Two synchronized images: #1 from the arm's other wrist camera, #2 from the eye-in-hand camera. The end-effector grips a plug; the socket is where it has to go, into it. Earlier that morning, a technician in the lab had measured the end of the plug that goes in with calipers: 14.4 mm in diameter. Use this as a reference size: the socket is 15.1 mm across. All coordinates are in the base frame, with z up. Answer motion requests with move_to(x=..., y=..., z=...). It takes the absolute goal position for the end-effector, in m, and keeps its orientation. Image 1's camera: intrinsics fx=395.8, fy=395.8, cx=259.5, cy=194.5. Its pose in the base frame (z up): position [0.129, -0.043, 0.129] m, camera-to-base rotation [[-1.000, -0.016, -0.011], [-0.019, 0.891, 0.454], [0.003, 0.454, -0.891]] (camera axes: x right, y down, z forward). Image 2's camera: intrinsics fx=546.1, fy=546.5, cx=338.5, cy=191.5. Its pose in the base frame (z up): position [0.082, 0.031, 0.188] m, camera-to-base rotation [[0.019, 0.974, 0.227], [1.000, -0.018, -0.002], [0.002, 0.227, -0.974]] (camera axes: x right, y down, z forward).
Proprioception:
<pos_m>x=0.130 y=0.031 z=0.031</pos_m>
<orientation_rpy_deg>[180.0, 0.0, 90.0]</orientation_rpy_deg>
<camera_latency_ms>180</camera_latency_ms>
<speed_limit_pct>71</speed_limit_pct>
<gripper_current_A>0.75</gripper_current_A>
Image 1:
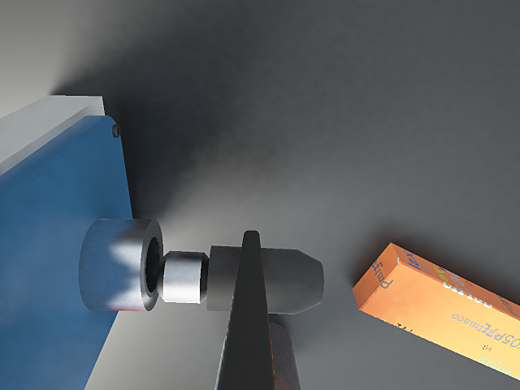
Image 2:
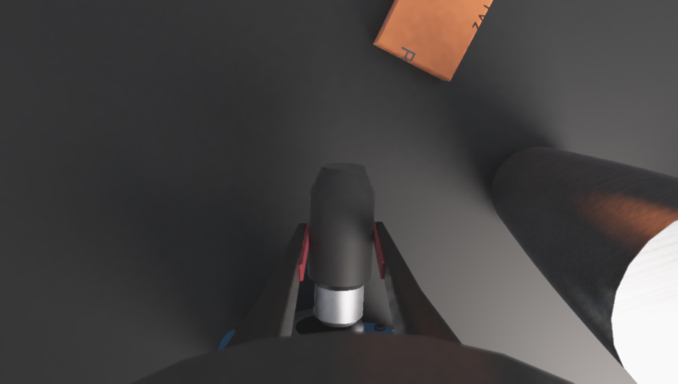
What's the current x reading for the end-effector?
0.130
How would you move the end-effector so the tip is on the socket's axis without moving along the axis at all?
move_to(x=0.130, y=0.026, z=0.032)
